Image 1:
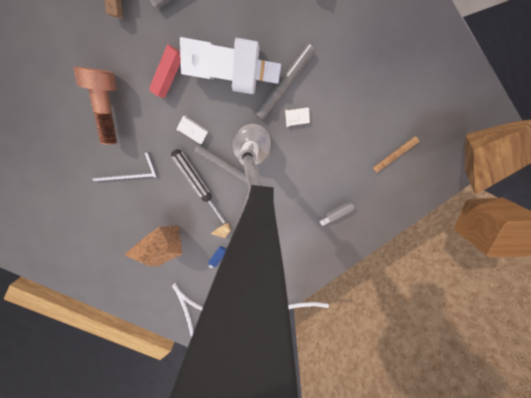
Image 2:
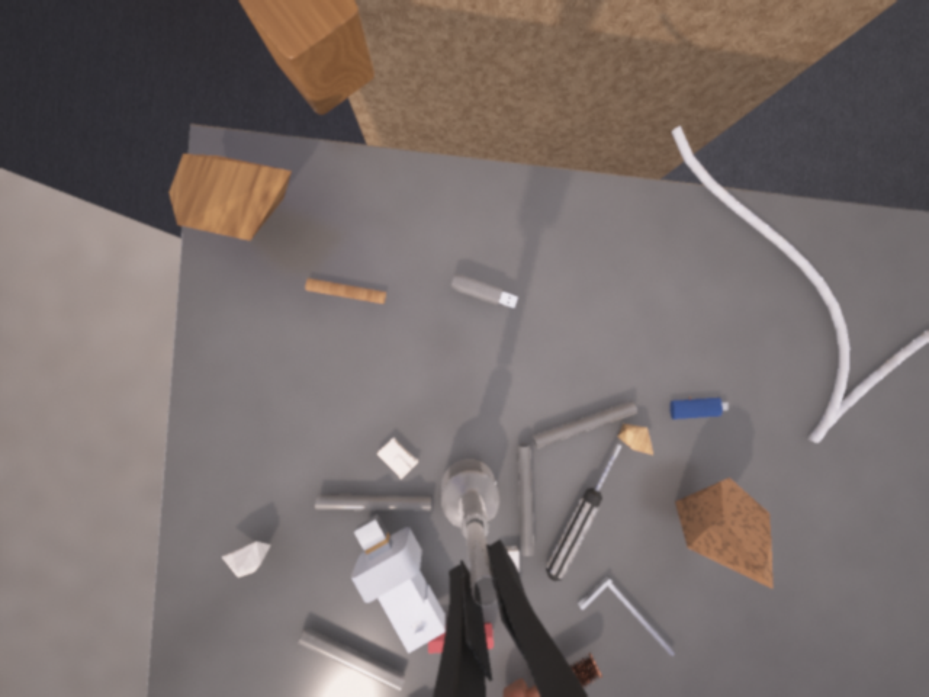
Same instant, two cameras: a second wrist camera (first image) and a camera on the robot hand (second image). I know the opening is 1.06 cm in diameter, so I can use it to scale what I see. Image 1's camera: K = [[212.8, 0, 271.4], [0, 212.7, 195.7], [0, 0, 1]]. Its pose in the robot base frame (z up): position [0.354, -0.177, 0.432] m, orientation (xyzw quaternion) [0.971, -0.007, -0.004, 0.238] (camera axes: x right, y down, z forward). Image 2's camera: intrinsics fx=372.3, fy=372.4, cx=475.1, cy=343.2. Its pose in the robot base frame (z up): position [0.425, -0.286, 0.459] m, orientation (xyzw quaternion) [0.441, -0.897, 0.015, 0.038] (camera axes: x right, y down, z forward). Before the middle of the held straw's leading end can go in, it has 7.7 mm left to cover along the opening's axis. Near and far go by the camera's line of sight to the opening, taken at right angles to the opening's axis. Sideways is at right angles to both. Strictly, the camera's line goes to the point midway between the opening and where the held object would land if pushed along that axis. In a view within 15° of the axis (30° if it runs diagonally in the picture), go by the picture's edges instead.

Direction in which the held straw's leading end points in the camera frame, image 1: [-0.20, -0.56, 0.80]
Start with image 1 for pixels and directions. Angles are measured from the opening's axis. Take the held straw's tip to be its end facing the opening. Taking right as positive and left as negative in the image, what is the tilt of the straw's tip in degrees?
-13.8°
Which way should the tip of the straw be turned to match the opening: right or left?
Right
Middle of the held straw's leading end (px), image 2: (474, 531)
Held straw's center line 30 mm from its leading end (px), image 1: (253, 177)
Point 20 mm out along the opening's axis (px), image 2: (478, 546)
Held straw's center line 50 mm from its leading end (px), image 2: (480, 562)
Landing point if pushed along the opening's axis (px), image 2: (473, 525)
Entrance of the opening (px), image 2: (475, 527)
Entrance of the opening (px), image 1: (247, 157)
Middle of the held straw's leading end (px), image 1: (248, 160)
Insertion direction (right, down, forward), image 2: [-0.08, -0.01, 1.00]
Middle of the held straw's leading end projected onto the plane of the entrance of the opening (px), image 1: (249, 158)
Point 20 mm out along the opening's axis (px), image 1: (244, 165)
